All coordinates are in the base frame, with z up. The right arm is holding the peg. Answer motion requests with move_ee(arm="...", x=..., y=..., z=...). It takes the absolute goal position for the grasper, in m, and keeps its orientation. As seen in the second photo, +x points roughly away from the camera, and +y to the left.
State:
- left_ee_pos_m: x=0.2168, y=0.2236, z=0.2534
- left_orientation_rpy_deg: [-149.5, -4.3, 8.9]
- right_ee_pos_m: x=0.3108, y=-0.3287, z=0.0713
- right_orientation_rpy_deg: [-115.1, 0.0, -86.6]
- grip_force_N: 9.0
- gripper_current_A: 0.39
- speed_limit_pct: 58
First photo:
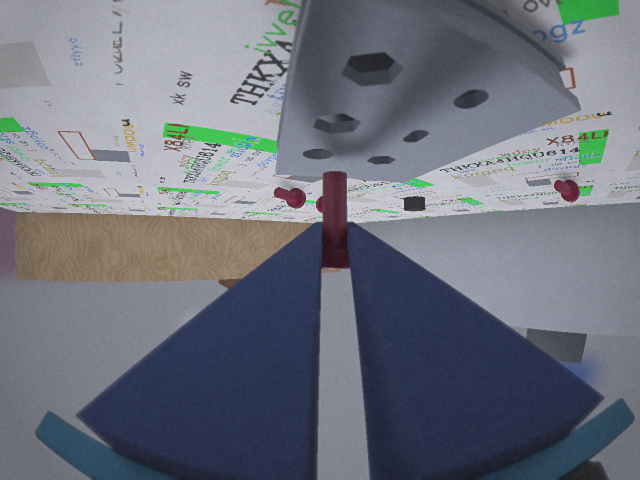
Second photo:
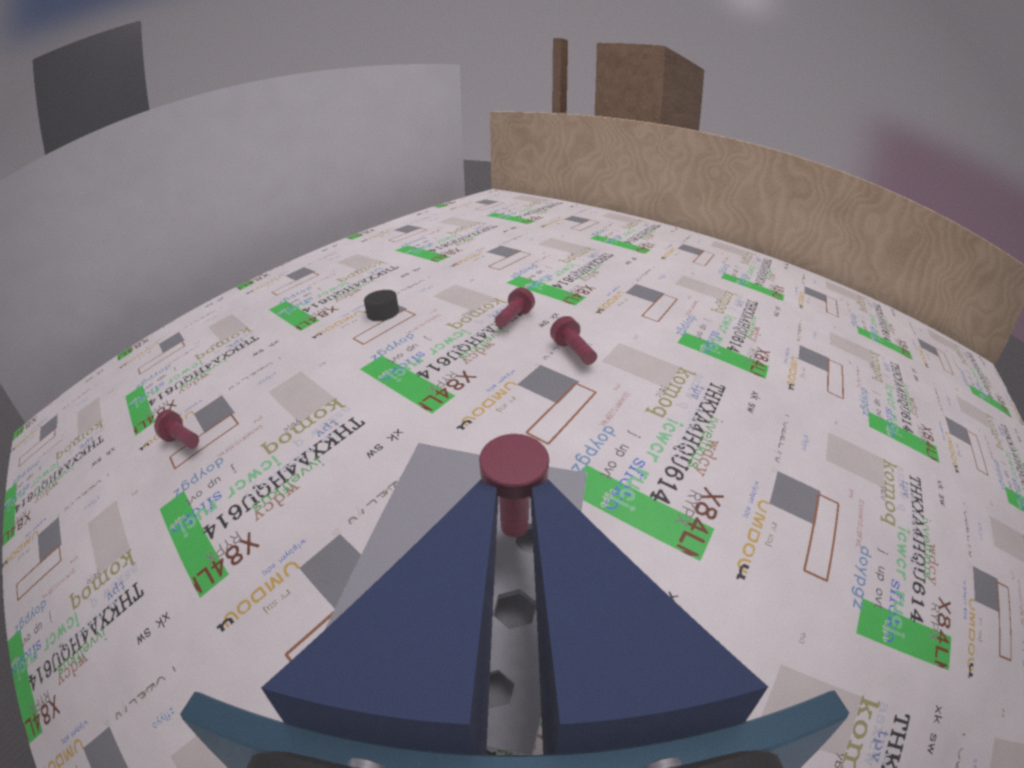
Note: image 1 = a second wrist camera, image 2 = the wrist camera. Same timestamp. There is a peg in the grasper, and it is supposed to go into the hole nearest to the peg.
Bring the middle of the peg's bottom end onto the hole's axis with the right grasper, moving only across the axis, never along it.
move_ee(arm="right", x=0.3109, y=-0.3355, z=0.0713)
